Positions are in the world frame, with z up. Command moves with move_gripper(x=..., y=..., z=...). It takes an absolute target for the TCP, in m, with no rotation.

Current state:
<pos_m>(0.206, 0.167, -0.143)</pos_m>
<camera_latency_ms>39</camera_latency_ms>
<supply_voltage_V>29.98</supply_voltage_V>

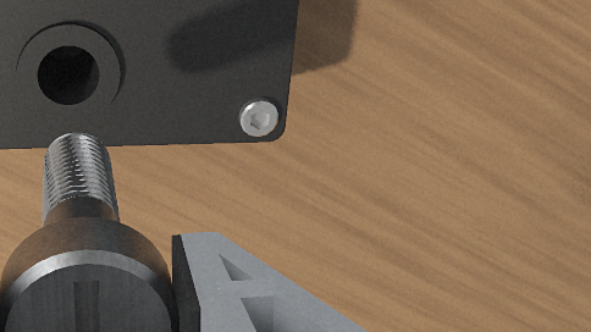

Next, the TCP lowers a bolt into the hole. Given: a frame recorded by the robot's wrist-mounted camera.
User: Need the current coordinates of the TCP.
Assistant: (0.206, 0.167, -0.143)

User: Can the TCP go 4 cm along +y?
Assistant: move_gripper(x=0.206, y=0.207, z=-0.143)
